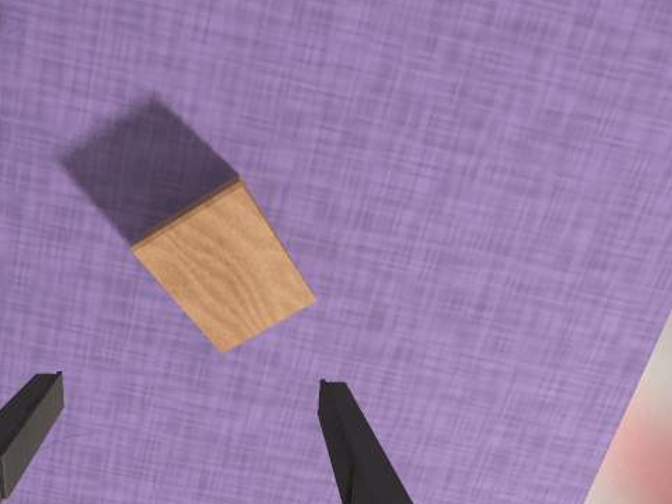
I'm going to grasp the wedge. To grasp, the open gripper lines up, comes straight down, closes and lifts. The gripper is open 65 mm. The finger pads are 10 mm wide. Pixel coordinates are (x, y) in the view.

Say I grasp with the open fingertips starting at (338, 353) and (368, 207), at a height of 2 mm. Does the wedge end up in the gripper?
No.
